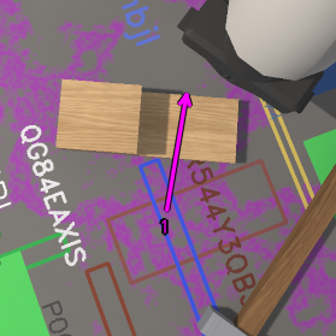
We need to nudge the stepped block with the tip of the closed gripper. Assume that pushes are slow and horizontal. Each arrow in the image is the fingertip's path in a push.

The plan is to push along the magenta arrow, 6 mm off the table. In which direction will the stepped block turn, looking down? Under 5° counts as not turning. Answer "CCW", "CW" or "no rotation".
CCW

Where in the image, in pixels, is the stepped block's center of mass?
(126, 121)

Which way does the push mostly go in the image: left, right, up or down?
up
